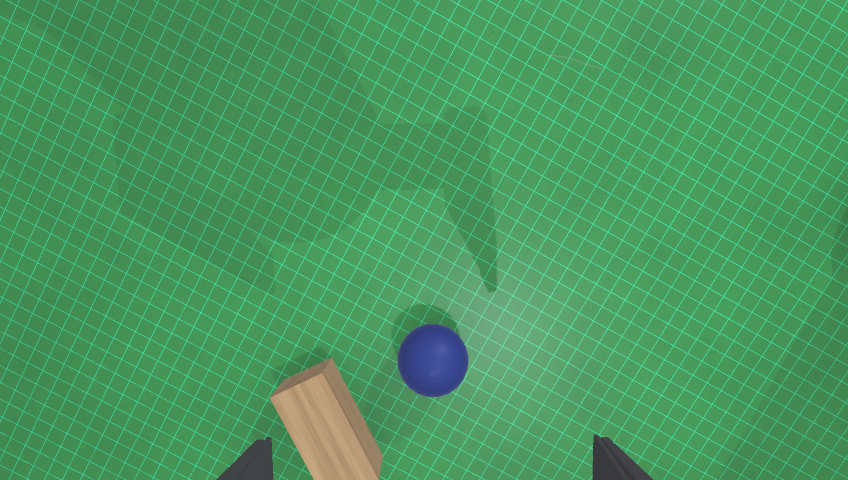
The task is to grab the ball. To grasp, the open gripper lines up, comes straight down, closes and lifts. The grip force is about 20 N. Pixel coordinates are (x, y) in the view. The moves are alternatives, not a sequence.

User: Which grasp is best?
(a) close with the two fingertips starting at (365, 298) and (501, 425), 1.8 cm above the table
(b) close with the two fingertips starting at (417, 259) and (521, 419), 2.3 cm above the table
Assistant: (a)

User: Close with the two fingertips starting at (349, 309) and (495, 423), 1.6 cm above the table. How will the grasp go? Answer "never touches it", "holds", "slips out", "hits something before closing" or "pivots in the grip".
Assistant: holds

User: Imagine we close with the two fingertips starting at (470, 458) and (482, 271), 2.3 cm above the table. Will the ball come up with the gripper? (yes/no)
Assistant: no

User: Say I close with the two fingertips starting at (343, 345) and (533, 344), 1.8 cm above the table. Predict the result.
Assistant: It's held firmly, and lifts cleanly.

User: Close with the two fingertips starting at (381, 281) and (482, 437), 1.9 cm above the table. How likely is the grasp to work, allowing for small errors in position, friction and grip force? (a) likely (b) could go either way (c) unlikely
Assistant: a

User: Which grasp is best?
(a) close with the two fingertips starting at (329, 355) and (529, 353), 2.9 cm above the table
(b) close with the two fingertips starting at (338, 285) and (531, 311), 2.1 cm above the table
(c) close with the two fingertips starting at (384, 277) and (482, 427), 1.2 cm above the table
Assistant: (c)

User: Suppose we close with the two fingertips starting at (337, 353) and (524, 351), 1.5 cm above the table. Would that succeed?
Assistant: Yes.
